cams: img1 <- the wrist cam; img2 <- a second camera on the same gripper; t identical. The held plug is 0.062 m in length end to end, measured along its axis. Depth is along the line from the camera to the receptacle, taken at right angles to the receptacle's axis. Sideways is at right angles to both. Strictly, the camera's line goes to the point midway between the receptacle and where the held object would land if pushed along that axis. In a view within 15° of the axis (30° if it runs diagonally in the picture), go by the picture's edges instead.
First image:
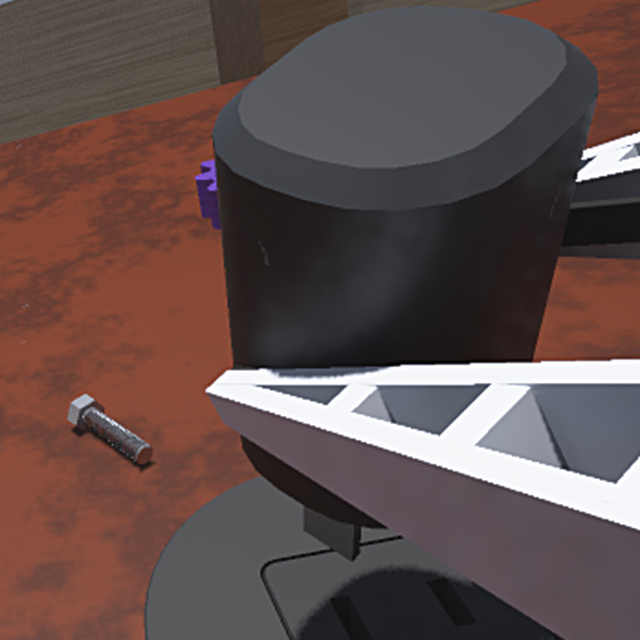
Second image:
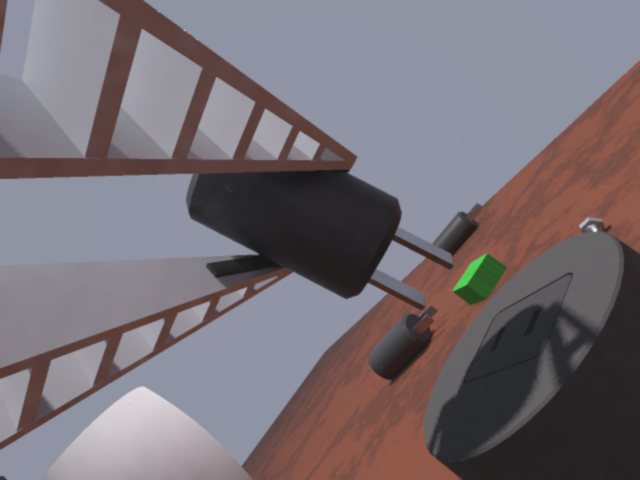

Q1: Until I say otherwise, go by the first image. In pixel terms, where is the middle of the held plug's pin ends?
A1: (363, 510)
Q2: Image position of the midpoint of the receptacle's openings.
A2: (400, 610)
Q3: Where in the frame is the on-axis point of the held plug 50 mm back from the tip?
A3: (383, 201)
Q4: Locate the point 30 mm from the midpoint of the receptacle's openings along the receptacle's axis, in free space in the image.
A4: (390, 445)
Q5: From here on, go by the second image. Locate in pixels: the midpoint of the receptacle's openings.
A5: (514, 330)
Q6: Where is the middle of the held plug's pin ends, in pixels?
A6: (437, 283)
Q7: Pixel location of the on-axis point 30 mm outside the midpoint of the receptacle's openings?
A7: (408, 251)
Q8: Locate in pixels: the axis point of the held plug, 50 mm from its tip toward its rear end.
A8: (255, 189)
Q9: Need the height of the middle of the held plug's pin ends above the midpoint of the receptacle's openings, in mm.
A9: 19.6 mm
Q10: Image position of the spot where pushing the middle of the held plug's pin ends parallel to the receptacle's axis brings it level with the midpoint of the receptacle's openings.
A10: (506, 333)
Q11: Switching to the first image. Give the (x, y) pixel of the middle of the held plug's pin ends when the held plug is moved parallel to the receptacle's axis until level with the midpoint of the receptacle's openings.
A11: (371, 612)
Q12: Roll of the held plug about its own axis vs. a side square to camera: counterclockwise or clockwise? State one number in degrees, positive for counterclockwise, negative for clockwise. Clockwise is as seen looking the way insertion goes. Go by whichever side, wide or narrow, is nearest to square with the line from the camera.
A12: -30
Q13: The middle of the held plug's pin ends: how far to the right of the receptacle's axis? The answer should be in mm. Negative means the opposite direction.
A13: -3.4
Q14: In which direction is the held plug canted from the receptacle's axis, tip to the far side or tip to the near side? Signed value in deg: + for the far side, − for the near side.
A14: 11
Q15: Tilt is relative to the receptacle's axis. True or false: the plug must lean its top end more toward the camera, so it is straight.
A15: False
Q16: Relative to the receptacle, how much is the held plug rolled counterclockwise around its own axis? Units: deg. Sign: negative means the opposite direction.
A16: 34
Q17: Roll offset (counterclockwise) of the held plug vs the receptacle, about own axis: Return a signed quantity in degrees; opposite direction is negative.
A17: 34
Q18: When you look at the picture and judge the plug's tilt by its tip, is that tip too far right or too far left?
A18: The tip is too far left.
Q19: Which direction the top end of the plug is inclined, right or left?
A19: It is inclined to the right.
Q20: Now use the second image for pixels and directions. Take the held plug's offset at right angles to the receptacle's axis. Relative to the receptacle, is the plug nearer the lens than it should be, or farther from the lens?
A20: Farther
